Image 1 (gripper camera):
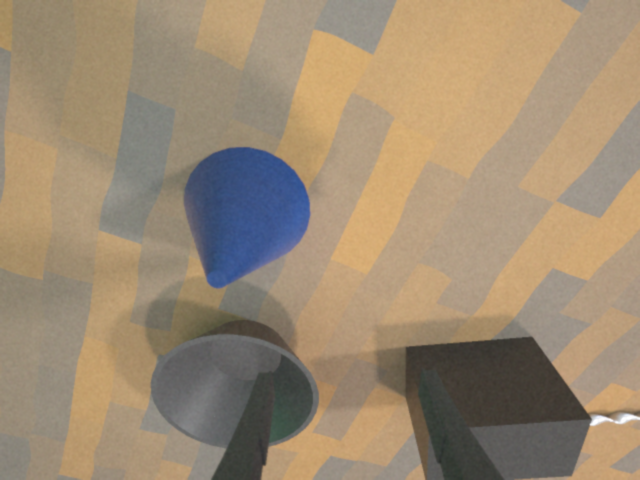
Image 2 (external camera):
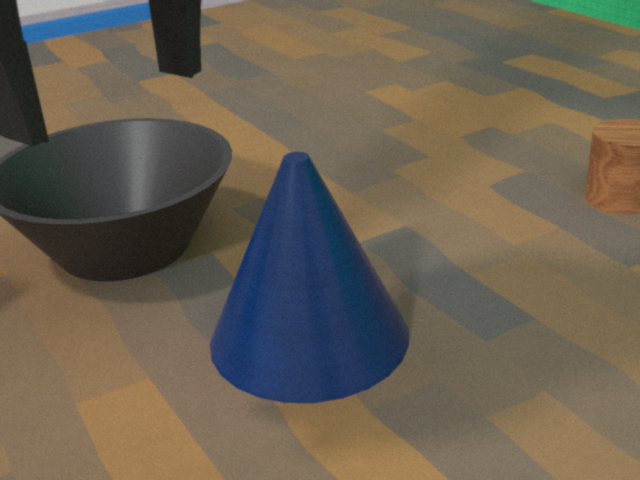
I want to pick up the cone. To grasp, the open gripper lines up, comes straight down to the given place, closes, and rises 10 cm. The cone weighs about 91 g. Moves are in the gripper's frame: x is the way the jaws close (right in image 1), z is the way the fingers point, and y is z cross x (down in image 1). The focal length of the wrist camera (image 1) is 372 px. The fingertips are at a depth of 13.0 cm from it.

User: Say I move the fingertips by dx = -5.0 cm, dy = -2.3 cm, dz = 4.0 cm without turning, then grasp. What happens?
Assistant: It's held firmly, and lifts cleanly.

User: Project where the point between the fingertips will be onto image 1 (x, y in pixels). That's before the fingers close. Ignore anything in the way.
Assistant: (221, 267)

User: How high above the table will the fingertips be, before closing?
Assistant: 6.0 cm

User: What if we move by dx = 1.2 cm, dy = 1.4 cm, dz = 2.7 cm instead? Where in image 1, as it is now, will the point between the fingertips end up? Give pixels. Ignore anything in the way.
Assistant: (368, 354)

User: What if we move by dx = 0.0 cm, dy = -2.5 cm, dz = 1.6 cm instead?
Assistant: (344, 296)

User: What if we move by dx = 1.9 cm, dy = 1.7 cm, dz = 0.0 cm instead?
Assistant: (396, 413)

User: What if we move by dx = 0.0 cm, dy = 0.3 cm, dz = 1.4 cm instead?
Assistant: (344, 358)
